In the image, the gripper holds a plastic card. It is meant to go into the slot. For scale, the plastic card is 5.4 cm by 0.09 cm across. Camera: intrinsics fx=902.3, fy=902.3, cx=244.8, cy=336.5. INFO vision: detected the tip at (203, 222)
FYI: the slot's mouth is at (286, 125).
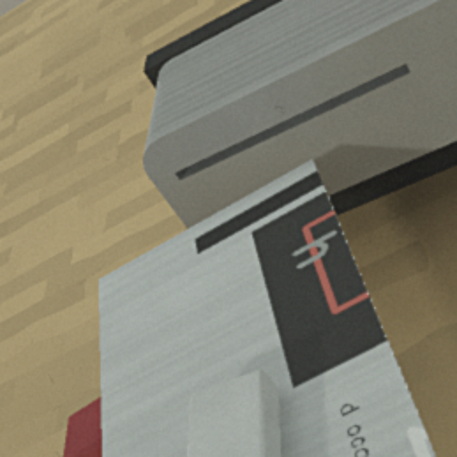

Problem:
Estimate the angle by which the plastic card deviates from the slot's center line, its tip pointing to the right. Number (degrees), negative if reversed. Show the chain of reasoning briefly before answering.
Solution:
Tip at (203, 222)
50 mm back along its center line: (232, 373)
If it were straight, that would be at (186, 395)
The difference has a component of 45.3 px to the right
At about 5.7 px/mm, that's 45.3 / 5.7 = 7.9 mm
Its back end leans asin(7.9 / 50) = 9° that way, so its tip points to the left
Answer: -9
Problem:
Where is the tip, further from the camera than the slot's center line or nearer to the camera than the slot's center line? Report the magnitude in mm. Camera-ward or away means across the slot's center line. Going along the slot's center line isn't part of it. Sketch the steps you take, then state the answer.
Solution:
Tip at (203, 222), slot at (286, 125)
Gap along the axis ≈ 12.6 mm
Pushed straight in, it lands at (206, 187)
Its miss has a component of 66.2 px further from the camera
Scale that way ≈ 3.86 px/mm
Offset = 66.2 / 3.86 = 17.2 mm
Answer: further, 17.2 mm
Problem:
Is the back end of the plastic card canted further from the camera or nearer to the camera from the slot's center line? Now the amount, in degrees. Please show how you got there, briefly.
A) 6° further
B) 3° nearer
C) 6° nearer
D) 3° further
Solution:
If it were straight, the plastic card would be seen about 38° from end-on
It's seen about 32° from end-on
Its back end leans 38 - 32 = 6° nearer to the camera, so its tip points further from the camera
Answer: C
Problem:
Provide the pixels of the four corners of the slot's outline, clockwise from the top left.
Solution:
(174, 172), (406, 63), (410, 72), (180, 180)
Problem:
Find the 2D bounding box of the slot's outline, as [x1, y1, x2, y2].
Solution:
[174, 63, 410, 180]
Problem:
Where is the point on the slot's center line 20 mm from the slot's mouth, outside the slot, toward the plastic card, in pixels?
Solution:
(287, 179)
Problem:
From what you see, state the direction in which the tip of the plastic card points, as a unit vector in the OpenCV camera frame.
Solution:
[-0.14, -0.62, 0.77]
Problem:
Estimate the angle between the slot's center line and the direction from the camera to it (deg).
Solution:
32°
